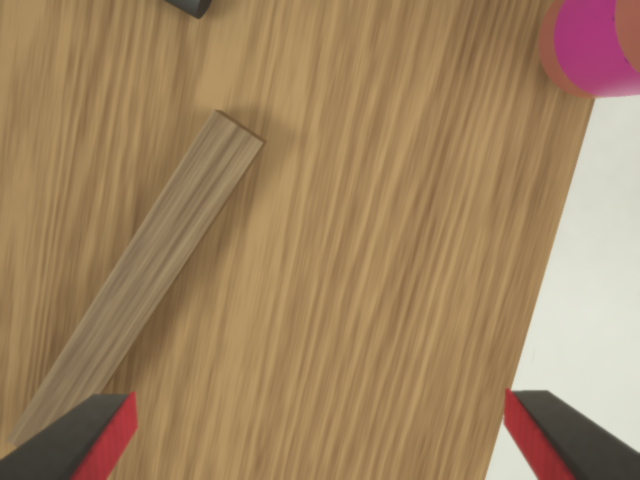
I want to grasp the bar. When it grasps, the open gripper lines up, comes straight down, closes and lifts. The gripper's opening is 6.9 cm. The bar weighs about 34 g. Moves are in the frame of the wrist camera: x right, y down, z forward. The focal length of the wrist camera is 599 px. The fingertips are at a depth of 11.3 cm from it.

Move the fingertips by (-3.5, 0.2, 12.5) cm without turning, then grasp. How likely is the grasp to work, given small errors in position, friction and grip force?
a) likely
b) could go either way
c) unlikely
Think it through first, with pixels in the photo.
Open fingertips: (144, 324) and (318, 322)
Their height above the table: 0.3 cm
Way in: a finger hits the bar at (132, 343).
Answer: c

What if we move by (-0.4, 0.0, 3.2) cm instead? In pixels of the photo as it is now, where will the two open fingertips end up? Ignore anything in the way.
(161, 371) and (447, 369)

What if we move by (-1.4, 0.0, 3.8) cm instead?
(125, 367) and (400, 364)

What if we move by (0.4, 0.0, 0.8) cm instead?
(168, 397) and (510, 394)
